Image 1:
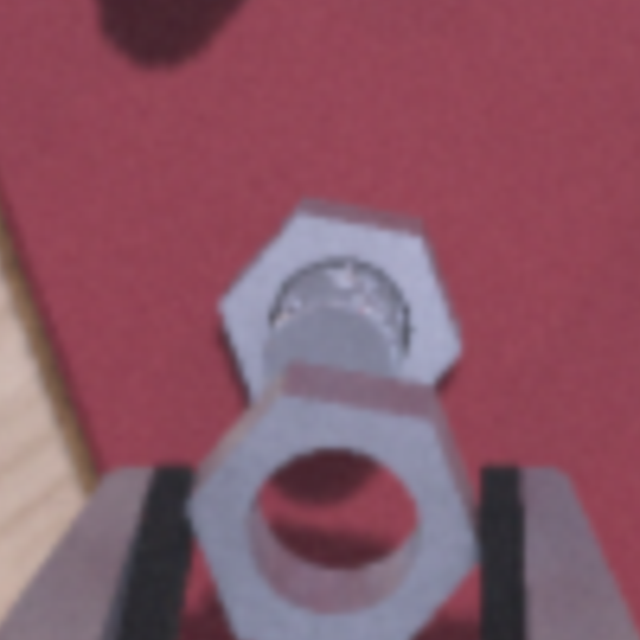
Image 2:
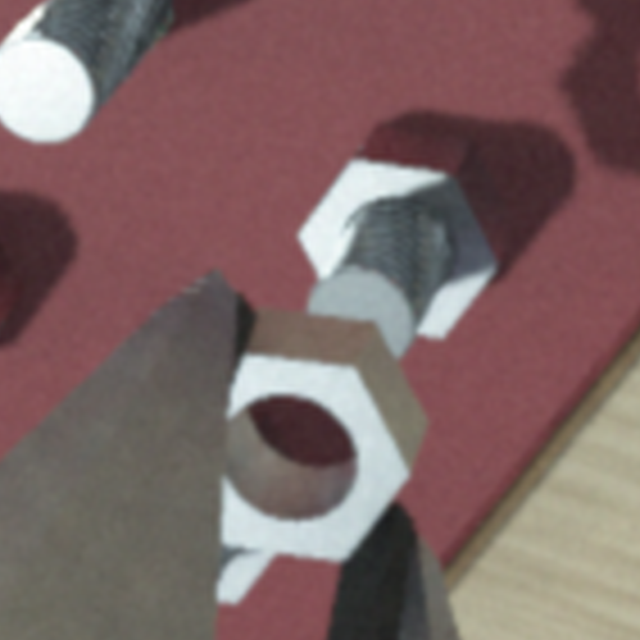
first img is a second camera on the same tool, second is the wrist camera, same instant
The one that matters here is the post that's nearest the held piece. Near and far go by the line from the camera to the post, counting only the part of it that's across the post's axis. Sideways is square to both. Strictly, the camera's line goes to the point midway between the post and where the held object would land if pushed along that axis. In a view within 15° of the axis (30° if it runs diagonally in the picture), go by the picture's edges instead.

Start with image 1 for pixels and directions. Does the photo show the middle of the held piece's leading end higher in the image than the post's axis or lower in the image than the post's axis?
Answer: lower
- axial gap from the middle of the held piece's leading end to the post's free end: 16.8 mm
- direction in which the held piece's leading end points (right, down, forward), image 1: [0.01, -0.16, 0.99]
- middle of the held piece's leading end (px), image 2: (313, 405)
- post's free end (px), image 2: (360, 320)
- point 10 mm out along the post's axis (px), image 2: (322, 390)
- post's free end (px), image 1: (330, 369)
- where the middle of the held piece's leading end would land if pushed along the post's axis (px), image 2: (377, 286)
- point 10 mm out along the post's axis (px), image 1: (320, 410)
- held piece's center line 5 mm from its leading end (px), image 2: (295, 443)
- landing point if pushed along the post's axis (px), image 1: (355, 414)
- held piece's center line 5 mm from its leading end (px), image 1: (335, 520)
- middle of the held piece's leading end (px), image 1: (341, 490)
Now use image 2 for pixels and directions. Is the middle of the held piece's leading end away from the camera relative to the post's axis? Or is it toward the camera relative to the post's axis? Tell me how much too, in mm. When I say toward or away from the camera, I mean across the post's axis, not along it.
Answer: toward, 3.0 mm
